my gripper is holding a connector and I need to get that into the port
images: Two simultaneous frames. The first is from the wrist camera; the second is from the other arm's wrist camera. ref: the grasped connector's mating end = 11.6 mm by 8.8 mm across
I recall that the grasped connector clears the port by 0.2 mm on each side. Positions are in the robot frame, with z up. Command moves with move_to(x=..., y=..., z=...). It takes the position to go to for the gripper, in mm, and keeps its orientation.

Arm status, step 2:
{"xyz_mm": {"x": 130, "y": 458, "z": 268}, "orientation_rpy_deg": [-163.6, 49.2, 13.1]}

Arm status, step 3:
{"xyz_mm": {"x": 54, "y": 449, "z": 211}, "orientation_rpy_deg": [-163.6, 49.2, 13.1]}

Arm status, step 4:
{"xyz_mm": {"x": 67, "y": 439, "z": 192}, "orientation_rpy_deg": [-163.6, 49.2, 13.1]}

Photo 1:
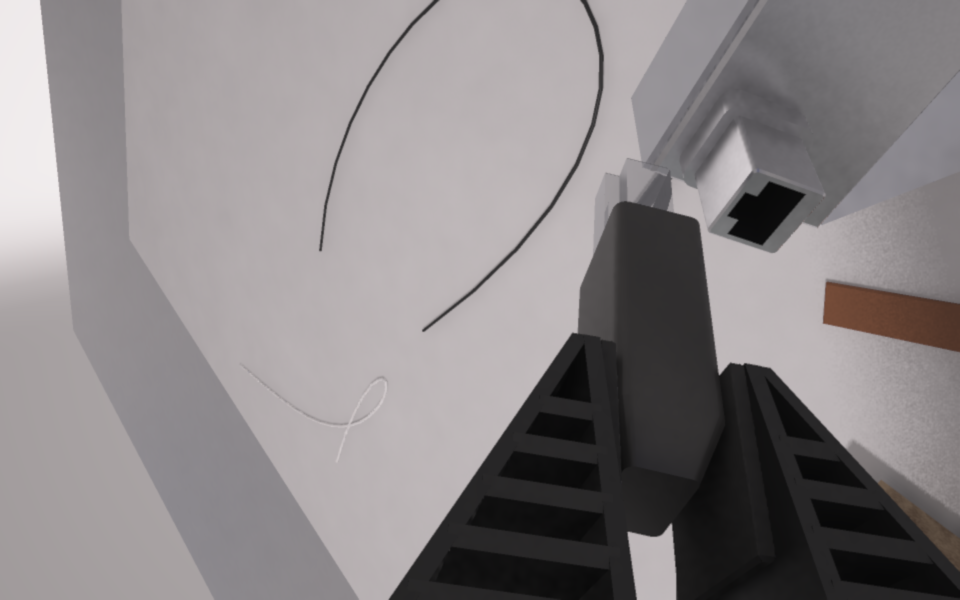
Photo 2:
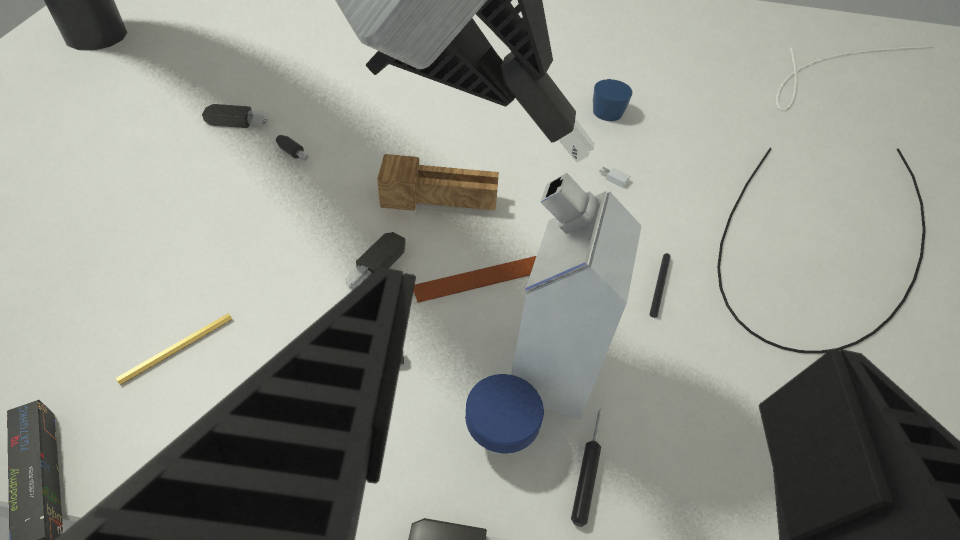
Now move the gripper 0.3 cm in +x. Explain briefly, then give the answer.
Now at {"x": 67, "y": 439, "z": 192}
Move by {"x": 3, "y": 0, "z": 0}
x: 67 + 3 = 70
y: 439 + 0 = 439
z: 192 + 0 = 192
Final answer: move_to(x=70, y=439, z=192)
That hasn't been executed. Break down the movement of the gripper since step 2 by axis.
{"x": -63, "y": -19, "z": -76}
